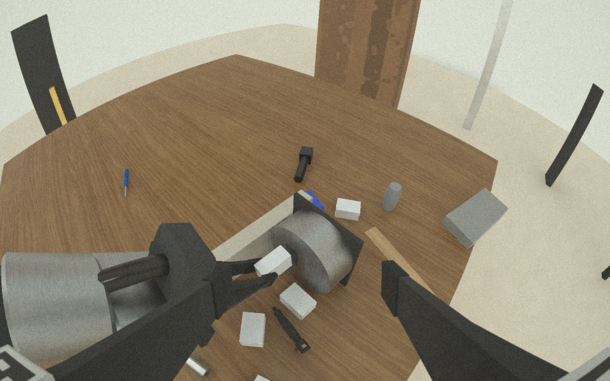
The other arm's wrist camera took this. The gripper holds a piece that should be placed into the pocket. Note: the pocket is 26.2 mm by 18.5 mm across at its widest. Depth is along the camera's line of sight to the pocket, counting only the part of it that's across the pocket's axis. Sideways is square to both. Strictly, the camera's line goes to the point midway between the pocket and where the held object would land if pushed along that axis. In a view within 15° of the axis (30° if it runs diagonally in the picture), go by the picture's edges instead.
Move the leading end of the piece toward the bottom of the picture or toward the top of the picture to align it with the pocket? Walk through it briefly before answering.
Leading end at (286, 255), pocket at (291, 254)
Gap along the axis ≈ 8.3 mm
Pushed straight in, it lands at (292, 250)
Its miss has a component of 2.8 px toward the top of the picture
Scale that way ≈ 0.92 px/mm
Offset = 2.8 / 0.92 = 3.0 mm
Answer: Down
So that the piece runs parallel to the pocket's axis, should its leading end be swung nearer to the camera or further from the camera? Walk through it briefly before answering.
If it were straight, the piece would be seen about 69° from end-on
It's seen about 75° from end-on
Its tail end leans 75 - 69 = 6° further from the camera, so its leading end points nearer to the camera
Answer: Further
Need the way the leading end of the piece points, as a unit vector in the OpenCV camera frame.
[0.74, -0.51, 0.44]
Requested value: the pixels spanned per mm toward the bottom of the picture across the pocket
0.9
